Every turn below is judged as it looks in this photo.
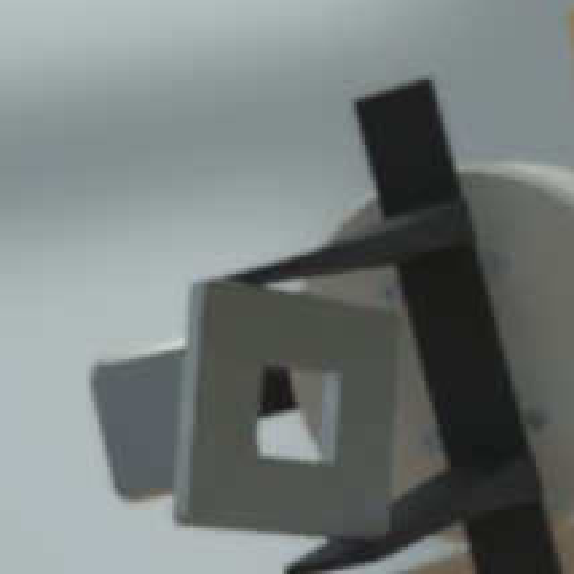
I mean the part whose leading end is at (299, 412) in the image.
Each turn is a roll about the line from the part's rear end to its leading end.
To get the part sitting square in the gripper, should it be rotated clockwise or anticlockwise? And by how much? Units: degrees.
19° anticlockwise
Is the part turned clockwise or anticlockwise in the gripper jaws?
clockwise
